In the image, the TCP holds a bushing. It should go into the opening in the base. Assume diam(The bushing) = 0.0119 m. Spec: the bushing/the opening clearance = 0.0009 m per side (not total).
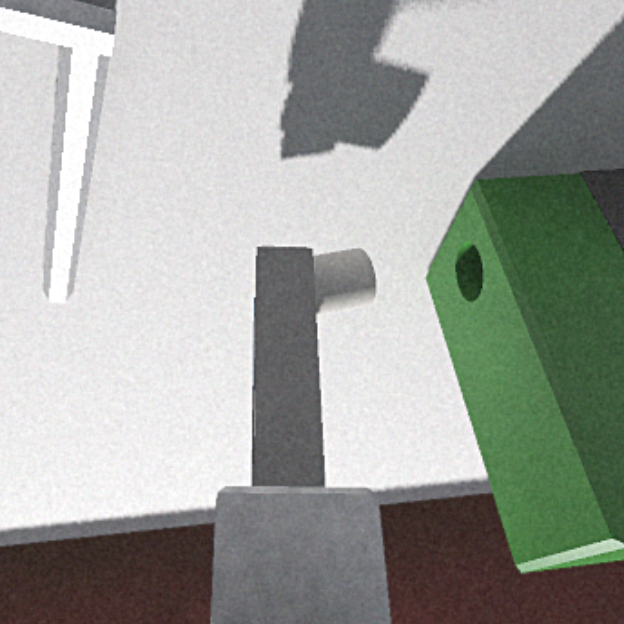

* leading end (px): [362, 276]
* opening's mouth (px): [468, 271]
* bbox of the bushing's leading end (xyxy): [349, 247, 376, 305]
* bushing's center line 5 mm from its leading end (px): [339, 281]
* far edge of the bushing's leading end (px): [350, 278]
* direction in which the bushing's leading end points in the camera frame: [0.95, -0.17, 0.26]
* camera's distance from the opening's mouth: 13.6 cm
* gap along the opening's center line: 27.7 mm
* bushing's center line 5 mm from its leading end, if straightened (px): [338, 278]
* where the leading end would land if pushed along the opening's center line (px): [492, 267]

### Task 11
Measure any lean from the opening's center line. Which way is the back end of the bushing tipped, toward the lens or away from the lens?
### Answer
Toward the lens

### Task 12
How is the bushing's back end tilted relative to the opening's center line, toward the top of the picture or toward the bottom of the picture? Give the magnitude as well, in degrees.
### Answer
down, 5.9°

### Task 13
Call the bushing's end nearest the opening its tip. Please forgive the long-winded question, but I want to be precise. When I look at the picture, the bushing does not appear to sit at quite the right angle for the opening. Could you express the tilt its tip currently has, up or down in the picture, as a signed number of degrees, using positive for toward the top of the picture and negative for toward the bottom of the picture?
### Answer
+5.9°

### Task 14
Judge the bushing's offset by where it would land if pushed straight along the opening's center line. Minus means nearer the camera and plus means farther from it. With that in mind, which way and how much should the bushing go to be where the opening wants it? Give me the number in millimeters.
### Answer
+11.2 mm
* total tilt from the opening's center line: 11.3°
